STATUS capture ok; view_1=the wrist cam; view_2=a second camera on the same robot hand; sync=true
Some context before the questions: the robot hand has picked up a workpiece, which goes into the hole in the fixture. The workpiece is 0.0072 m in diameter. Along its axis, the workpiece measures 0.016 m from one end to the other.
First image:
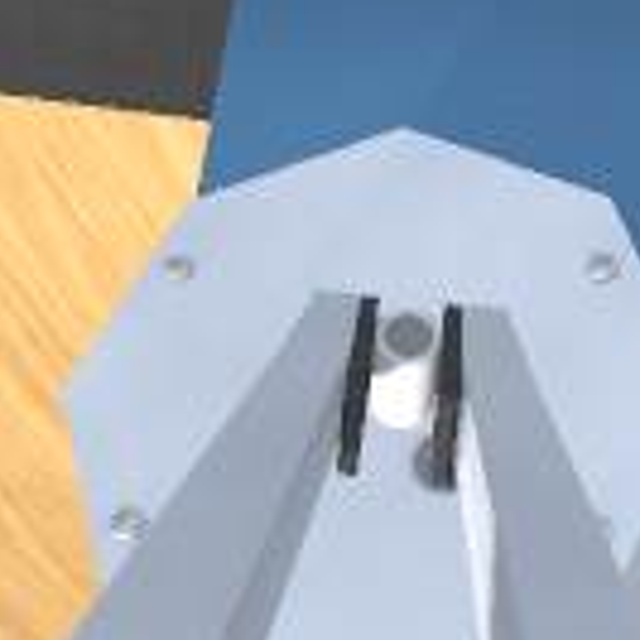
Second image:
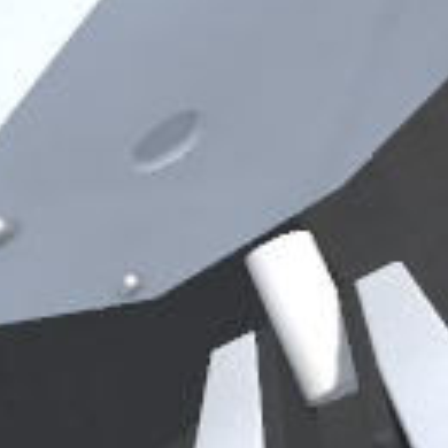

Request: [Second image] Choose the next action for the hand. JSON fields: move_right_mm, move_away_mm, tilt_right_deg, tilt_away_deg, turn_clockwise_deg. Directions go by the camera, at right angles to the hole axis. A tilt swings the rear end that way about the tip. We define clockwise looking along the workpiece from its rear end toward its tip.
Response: {"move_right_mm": -2.6, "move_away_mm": 0.9, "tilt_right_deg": 12, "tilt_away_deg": -2, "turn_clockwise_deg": 0}
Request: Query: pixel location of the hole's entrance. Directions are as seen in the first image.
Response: [445, 457]
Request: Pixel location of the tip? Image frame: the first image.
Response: [401, 399]
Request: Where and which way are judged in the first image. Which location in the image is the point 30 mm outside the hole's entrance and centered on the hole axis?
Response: [408, 341]
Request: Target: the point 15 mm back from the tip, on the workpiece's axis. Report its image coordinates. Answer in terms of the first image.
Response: [408, 337]
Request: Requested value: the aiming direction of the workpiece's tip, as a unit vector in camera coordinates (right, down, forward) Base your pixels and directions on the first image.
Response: [-0.07, 0.54, 0.84]
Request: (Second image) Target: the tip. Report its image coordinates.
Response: [278, 248]
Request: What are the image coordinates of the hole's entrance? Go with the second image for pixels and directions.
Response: [170, 140]
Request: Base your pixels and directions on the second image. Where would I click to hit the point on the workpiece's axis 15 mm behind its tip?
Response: [340, 386]
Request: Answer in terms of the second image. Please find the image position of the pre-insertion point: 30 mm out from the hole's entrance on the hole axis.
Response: [333, 368]
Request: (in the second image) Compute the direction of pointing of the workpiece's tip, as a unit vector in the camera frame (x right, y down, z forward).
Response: [-0.37, -0.84, 0.41]
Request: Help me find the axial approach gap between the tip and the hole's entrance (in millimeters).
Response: 17 mm
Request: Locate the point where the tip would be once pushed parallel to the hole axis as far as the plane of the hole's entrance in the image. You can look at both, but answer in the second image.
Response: [187, 123]
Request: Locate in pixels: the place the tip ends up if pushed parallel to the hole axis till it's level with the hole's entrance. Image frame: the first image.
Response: [423, 462]
